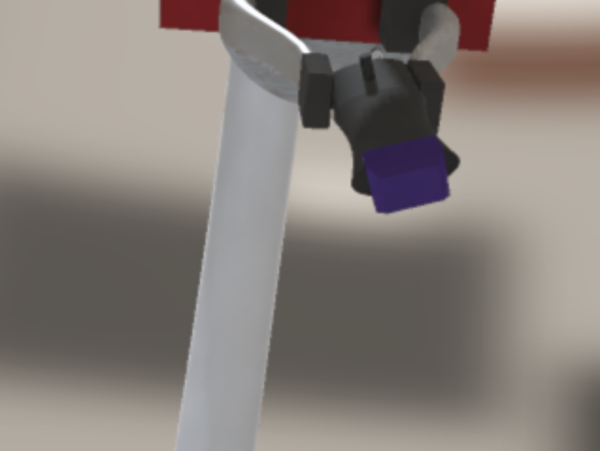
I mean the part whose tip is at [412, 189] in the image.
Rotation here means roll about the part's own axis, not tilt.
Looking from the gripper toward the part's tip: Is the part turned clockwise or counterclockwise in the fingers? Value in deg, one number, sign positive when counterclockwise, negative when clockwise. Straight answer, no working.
-17
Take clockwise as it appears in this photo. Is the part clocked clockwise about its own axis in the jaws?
No
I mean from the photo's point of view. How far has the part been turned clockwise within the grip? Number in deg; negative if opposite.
-17
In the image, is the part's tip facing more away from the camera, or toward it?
Toward
